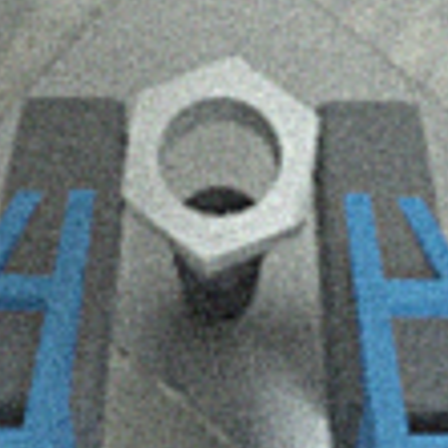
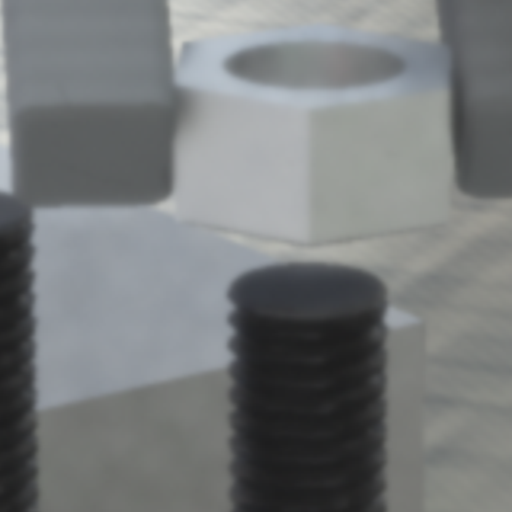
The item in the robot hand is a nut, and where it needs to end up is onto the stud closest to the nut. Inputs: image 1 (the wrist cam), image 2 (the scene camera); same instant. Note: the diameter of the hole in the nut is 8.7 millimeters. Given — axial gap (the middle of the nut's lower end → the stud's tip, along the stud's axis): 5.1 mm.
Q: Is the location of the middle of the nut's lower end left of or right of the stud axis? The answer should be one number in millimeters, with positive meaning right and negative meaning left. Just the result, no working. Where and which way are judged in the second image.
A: 0
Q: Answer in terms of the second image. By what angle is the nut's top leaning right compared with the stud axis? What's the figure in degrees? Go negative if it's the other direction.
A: 0
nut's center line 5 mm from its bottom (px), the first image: [220, 162]
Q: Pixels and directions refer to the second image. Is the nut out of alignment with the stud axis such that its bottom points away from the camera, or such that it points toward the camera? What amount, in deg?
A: 0°
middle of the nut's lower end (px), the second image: [314, 203]
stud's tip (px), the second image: [307, 285]
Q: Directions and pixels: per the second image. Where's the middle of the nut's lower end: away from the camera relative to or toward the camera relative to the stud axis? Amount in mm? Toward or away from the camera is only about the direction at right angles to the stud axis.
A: toward, 3 mm
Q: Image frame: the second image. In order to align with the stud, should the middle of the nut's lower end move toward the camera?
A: no
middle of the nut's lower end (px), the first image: [219, 178]
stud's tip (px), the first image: [219, 232]
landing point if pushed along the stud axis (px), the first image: [219, 193]
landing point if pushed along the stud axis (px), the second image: [314, 305]
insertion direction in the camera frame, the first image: [0.01, 0.29, 0.96]
